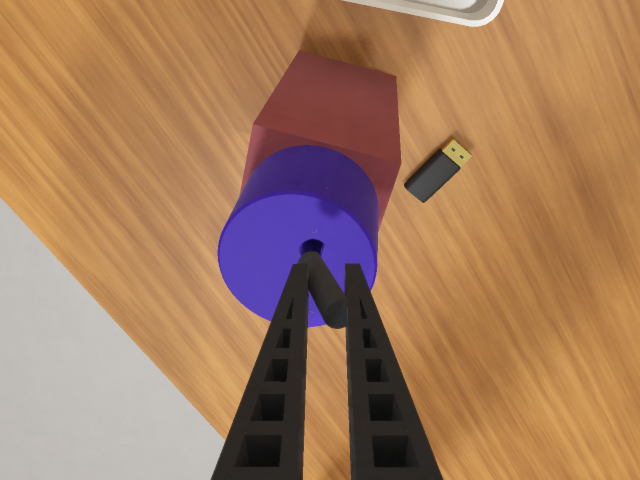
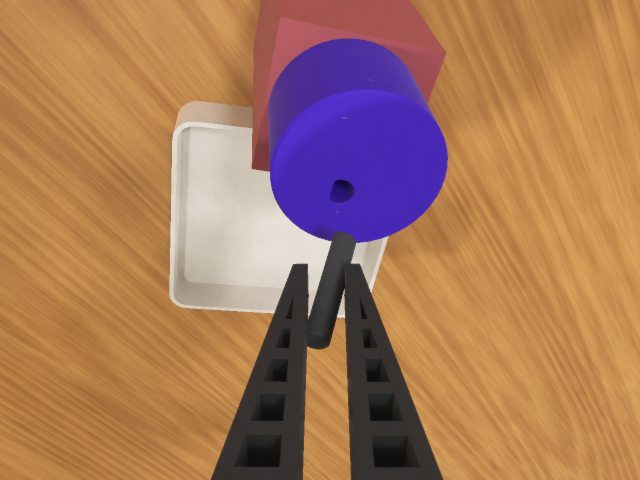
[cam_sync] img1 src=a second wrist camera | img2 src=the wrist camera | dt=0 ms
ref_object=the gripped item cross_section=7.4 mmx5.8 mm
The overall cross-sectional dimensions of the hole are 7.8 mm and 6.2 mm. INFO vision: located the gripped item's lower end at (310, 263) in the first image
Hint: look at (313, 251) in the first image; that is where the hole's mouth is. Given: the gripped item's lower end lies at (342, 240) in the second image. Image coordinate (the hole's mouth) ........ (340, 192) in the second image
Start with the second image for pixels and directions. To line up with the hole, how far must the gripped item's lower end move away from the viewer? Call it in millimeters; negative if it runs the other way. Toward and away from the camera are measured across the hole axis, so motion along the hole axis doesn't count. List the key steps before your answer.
The second image: tip at (342, 240), hole at (340, 192)
The first image: tip at (310, 263), hole at (313, 251)
Let g be the gap along the axis, d the offset away from the second image's camera, and s the offset to the right in the second image
s ≈ -1.8 mm
In the second image it looks 12.4 mm out along the axis: 0.57 g + 0.82 d + 0.01 s = 12.4
In the first image it looks 3.5 mm out along the axis: 0.52 g - 0.8 d + 0.3 s = 3.5
Solving: g = 15.0 mm, d = 4.7 mm
So: -4.7

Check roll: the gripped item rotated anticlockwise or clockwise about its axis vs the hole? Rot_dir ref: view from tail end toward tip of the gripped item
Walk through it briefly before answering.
Across its tip, its midline runs from (331, 238) to (353, 241)
Matched to the hole, that would run from (332, 236) to (353, 243)
So it's rolled about 14° anticlockwise
So: Anticlockwise

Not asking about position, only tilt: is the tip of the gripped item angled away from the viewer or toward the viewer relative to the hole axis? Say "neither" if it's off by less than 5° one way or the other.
Toward

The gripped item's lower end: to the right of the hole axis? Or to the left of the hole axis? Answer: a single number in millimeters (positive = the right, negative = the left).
-1.8

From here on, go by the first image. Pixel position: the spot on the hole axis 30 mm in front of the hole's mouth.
(300, 312)

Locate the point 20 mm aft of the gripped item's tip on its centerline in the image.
(327, 293)

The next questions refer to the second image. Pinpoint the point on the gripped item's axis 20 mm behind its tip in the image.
(325, 301)

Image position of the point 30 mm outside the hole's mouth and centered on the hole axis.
(354, 262)

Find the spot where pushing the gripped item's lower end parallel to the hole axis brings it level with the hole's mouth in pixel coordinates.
(336, 207)

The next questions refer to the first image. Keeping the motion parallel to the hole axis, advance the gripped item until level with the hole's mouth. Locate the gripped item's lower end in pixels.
(316, 236)
